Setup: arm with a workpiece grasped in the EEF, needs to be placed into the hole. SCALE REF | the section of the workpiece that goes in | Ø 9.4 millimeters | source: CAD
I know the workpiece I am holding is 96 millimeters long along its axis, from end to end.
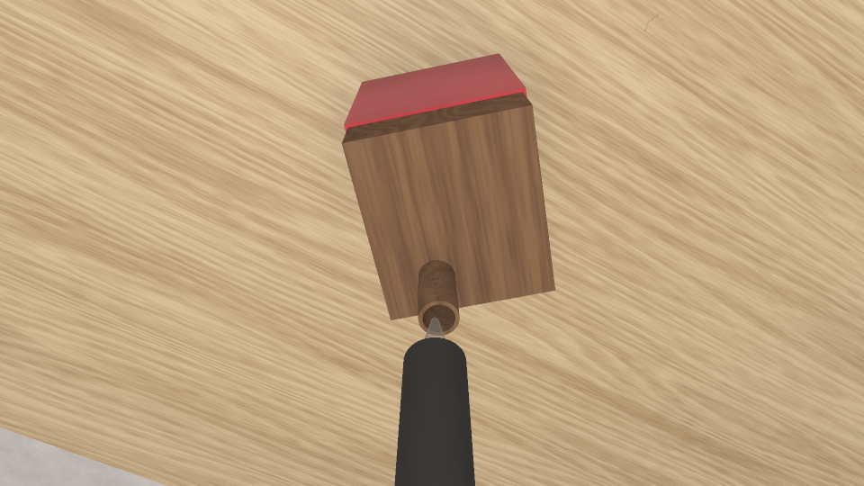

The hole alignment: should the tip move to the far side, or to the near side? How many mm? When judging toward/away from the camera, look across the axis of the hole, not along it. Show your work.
Tip at [434, 319], hole at [439, 318]
Gap along the axis ≈ 5.3 mm
Pushed straight in, it lands at [434, 310]
Its miss has a component of 8.9 px to the near side
Scale that way ≈ 2.8 px/mm
Offset = 8.9 / 2.8 = 3.2 mm
Answer: Far side, 3.2 mm

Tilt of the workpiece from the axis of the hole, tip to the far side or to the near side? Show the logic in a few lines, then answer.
If it were straight, the workpiece would be seen about 34° from end-on
It's seen about 36° from end-on
Its tail end leans 36 - 34 = 2° to the far side, so its tip points to the near side
Answer: Near side

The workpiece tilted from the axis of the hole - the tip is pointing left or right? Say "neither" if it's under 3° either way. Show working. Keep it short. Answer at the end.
Tip at [434, 319]
50 mm back along its center line: [434, 455]
If it were straight, that would be at [440, 448]
The difference has a component of 6.1 px left
At about 4.6 px/mm, that's 6.1 / 4.6 = 1.3 mm
Its tail end leans asin(1.3 / 50) = 1° that way, so its tip points right
Answer: neither

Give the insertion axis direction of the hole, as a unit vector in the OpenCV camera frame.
[-0.02, -0.45, 0.89]

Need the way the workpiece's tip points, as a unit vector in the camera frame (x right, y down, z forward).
[0.00, -0.48, 0.88]

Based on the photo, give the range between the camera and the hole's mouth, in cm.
18.1 cm

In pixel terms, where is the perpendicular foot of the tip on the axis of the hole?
[439, 328]

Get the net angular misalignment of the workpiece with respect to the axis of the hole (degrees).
3°
